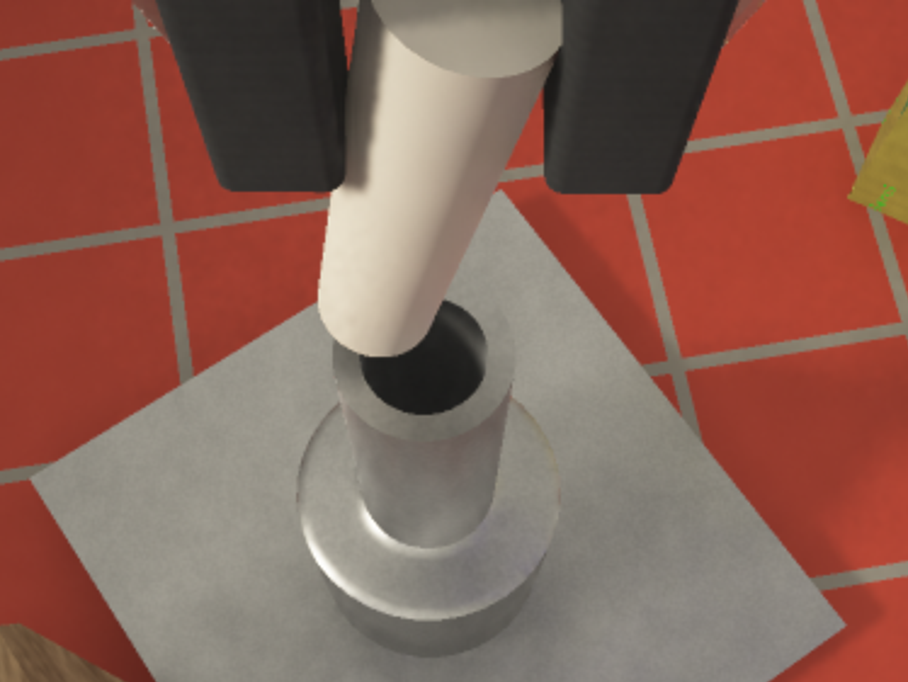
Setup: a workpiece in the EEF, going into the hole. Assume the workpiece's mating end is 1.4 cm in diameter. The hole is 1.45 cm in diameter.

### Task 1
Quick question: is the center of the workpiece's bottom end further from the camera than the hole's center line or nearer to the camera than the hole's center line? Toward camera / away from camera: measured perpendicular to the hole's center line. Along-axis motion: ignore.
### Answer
further

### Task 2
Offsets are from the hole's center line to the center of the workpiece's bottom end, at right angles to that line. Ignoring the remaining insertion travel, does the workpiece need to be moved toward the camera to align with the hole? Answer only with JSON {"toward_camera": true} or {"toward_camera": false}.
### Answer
{"toward_camera": true}

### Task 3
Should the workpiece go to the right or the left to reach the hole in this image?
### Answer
The right

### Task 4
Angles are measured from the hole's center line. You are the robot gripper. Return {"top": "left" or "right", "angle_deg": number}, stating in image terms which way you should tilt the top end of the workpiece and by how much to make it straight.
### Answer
{"top": "left", "angle_deg": 12.1}

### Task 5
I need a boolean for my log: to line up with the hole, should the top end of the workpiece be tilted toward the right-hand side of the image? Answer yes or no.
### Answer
no
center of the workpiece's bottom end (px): (376, 303)
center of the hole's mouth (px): (424, 354)
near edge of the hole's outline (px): (429, 414)
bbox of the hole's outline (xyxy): [359, 296, 488, 414]
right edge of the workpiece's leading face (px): (432, 305)
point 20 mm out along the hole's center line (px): (420, 258)
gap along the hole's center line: 3.4 mm
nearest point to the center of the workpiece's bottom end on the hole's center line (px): (423, 340)
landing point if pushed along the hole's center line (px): (377, 318)
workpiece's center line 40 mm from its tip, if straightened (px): (342, 26)
